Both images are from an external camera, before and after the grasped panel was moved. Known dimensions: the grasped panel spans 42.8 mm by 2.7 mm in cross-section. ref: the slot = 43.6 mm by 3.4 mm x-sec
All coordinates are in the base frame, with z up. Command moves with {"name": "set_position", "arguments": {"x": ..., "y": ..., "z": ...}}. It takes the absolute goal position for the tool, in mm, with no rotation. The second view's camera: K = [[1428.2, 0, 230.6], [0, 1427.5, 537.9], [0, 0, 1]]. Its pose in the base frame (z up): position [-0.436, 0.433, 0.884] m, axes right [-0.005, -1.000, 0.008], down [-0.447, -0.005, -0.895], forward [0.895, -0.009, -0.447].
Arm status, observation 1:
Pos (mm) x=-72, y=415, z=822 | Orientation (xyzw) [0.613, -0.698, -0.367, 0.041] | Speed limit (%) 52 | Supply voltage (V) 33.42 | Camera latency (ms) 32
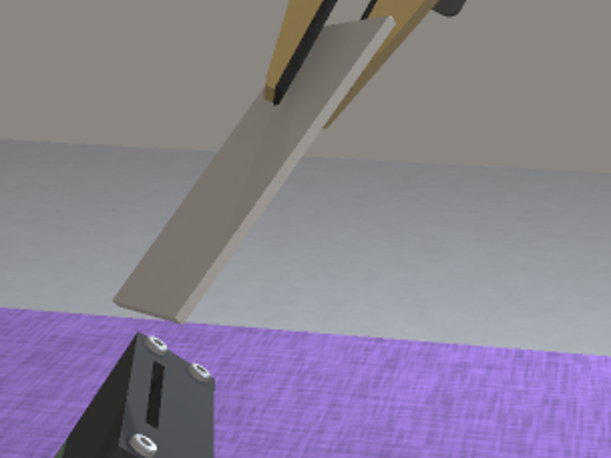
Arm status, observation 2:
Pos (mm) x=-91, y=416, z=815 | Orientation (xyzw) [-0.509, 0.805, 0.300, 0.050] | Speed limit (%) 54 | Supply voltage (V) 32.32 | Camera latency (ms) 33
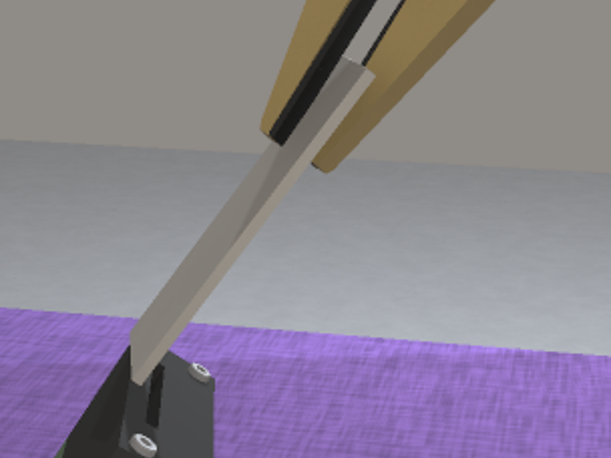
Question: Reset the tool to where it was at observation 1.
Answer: {"name": "set_position", "arguments": {"x": -72, "y": 415, "z": 822}}
